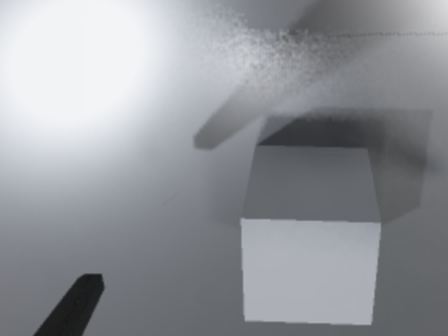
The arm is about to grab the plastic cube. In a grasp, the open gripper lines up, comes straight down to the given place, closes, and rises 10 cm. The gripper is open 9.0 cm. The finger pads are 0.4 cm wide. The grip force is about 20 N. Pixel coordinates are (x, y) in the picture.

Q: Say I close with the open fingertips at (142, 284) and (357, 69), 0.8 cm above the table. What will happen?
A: It slips out as the fingers close.
